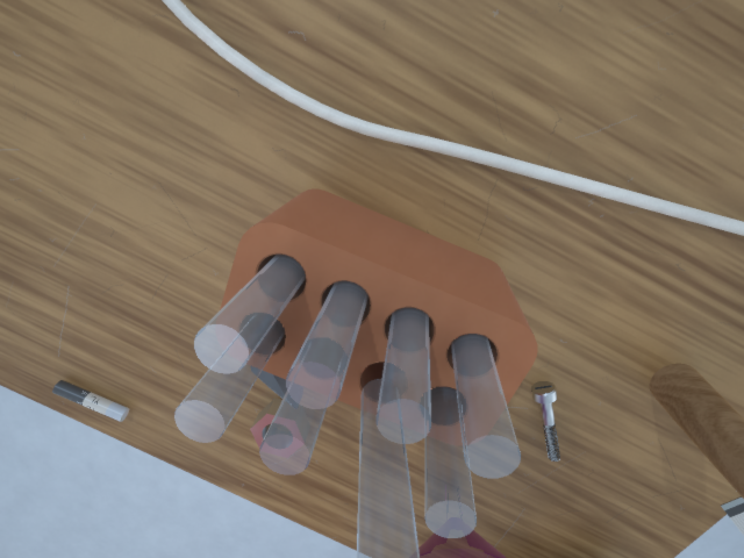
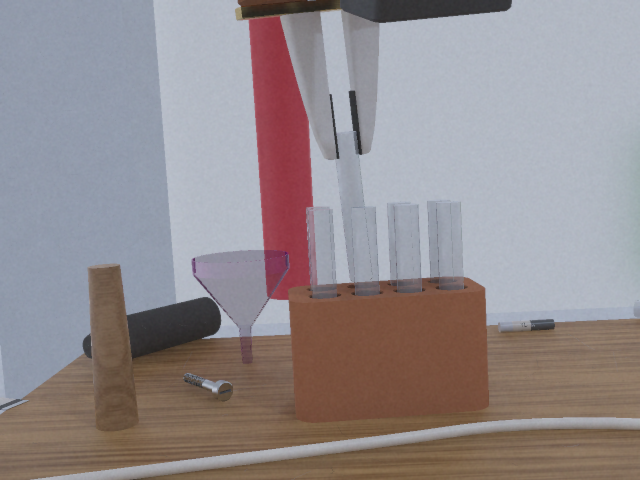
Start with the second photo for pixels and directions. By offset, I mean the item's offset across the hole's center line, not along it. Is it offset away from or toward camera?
Away
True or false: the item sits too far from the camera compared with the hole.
True
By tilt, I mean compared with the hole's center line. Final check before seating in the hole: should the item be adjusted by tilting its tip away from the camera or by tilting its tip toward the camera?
It should be adjusted by tilting its tip 7° toward the camera.
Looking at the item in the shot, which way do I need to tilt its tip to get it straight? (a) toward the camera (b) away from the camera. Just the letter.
a
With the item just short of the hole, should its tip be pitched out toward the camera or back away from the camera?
Out toward the camera
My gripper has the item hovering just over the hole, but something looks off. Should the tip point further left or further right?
Further left.
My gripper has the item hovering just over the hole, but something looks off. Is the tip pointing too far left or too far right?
Too far right.
